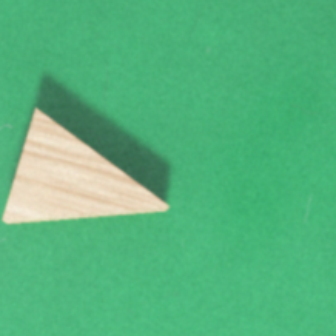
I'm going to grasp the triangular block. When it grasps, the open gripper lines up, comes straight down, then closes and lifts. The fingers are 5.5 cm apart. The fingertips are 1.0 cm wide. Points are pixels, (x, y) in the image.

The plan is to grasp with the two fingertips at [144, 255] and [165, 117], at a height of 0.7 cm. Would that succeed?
Yes.
